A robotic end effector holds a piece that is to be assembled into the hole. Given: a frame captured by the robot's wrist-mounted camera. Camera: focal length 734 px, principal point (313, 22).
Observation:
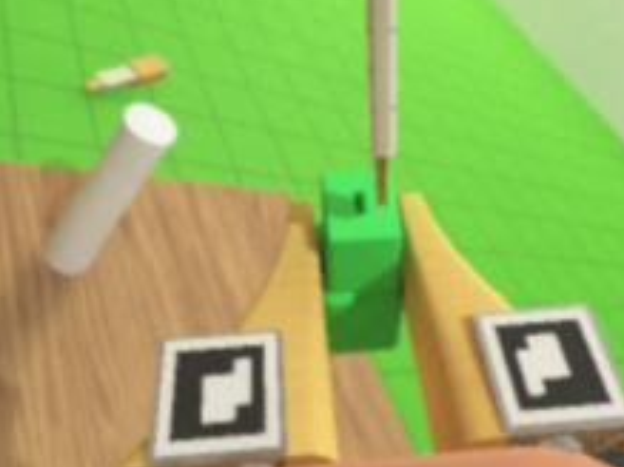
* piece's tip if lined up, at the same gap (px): (360, 181)
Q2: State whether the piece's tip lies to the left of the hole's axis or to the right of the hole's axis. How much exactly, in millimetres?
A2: right, 3.4 mm
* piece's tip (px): (381, 196)
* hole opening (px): (359, 202)
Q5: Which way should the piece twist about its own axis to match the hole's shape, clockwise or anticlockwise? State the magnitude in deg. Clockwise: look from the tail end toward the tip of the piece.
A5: Hard to tell from this view: probably between 18° clockwise and 14° anticlockwise. I'd look again from closer, or from another side.
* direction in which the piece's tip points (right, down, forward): [0.06, 0.80, 0.60]
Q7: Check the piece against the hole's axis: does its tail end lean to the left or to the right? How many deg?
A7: left, 3°
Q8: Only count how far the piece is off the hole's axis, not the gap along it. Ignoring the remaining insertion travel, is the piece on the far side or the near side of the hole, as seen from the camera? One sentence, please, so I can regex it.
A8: It is on the near side.
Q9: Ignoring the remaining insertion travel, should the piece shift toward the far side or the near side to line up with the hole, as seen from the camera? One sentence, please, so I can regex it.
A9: It should shift toward the far side.
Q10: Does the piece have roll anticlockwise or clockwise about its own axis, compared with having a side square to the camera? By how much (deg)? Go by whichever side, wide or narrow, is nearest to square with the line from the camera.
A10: Can't tell exactly from this view: probably between 1° clockwise and 31° anticlockwise. I'd look again from closer, or from another side.
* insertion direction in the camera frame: [0.01, 0.79, 0.61]
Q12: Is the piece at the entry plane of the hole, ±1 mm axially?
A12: no
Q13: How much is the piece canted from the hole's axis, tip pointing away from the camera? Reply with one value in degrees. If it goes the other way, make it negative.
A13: 0
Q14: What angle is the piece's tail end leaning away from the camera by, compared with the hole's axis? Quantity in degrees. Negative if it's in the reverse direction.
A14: 0
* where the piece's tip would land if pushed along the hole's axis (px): (379, 217)
